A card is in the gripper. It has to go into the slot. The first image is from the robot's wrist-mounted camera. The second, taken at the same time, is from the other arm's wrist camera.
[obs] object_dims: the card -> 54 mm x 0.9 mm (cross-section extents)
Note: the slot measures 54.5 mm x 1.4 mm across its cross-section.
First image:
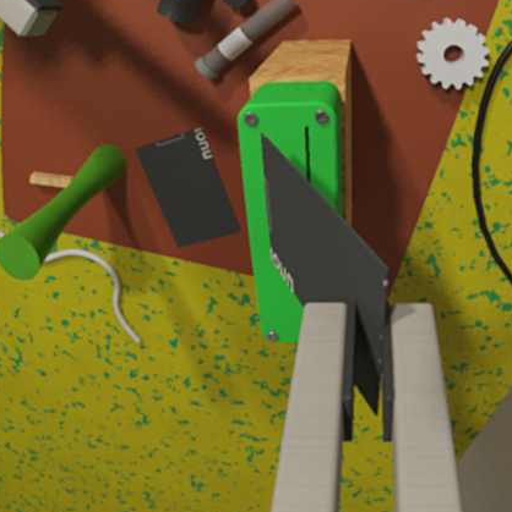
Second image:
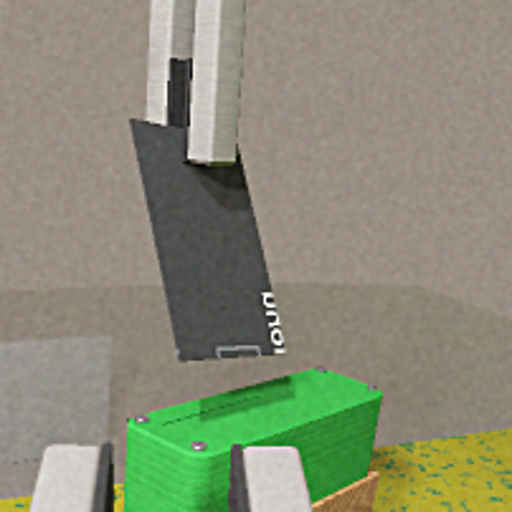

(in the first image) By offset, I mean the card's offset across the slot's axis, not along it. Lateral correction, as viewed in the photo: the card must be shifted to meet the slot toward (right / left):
Right
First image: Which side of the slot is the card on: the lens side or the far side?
the lens side
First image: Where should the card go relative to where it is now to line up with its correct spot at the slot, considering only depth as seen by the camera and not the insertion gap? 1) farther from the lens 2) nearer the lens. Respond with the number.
1
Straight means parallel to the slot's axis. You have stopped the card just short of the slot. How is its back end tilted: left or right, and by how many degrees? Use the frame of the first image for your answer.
Right, 28°
